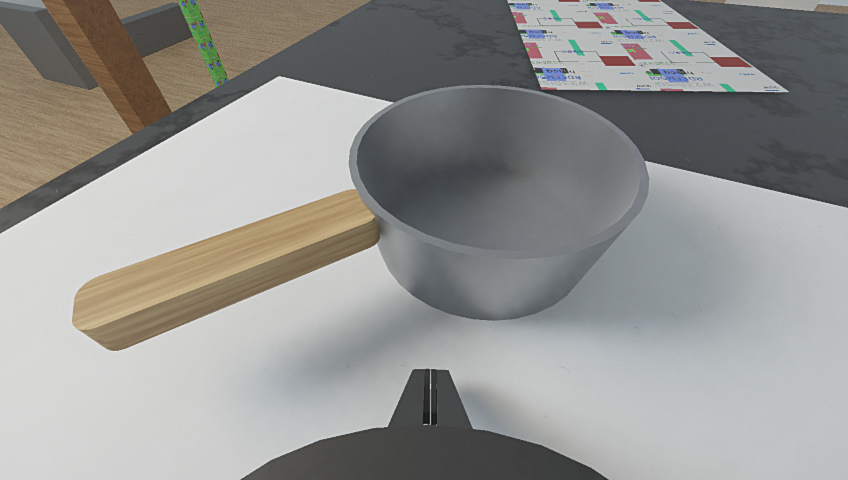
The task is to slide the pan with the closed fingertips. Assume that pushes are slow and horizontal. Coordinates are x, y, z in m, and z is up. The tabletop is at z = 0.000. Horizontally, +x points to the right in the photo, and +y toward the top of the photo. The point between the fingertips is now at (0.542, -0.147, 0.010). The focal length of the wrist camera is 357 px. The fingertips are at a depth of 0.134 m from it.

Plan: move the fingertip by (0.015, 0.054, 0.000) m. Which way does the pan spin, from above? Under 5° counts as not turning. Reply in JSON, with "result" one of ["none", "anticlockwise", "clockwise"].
{"result": "none"}
